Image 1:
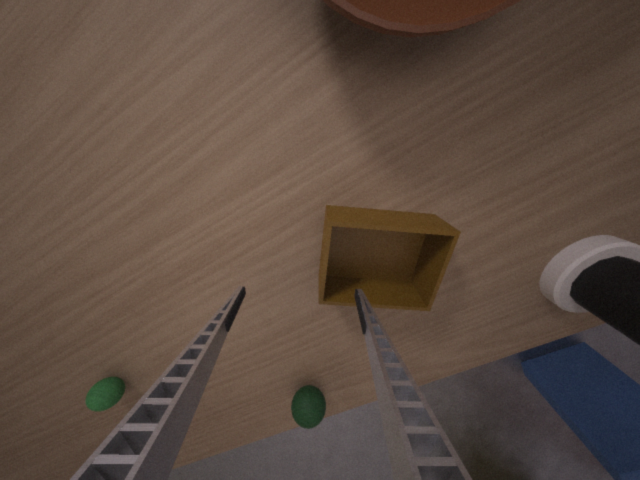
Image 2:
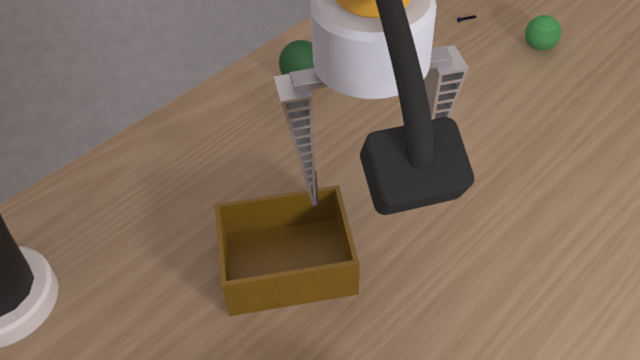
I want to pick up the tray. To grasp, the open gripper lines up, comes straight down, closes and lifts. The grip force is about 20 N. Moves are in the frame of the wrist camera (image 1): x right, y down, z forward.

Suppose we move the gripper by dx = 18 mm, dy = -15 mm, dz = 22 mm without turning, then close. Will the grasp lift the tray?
No
